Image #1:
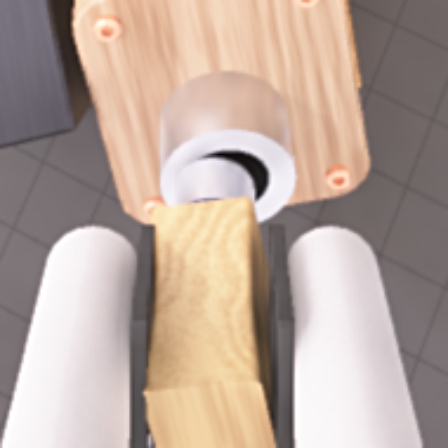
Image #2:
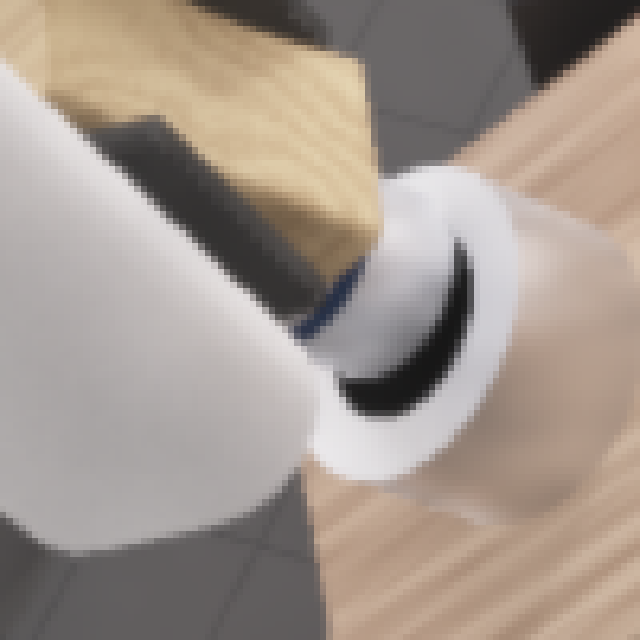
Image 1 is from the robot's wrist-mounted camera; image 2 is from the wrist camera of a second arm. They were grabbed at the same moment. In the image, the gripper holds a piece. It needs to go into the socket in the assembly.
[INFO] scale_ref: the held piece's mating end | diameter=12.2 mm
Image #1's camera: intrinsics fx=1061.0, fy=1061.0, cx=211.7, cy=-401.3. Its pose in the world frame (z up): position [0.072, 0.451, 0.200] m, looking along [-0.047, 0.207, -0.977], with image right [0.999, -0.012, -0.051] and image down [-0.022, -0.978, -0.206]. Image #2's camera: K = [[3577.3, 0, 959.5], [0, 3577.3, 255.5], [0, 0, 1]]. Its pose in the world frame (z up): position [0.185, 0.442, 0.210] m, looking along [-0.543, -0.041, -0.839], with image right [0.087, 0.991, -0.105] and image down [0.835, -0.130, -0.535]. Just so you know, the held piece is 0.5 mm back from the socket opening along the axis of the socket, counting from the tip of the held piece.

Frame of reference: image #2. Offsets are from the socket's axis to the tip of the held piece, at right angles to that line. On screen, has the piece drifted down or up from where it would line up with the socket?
Up
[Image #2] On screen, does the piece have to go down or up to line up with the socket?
Down
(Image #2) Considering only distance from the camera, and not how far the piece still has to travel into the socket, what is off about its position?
It is too far from the camera
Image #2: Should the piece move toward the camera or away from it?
toward
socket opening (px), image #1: x=228, y=180
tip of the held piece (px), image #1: x=213, y=185
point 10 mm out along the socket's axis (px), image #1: x=232, y=242
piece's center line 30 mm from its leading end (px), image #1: x=213, y=405
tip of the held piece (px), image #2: x=391, y=288
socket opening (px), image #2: x=401, y=321
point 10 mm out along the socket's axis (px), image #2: x=278, y=273
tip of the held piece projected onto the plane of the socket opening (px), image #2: x=397, y=290
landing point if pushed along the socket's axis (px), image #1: x=213, y=182
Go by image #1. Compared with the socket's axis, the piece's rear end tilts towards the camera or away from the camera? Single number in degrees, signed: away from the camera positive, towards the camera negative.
2
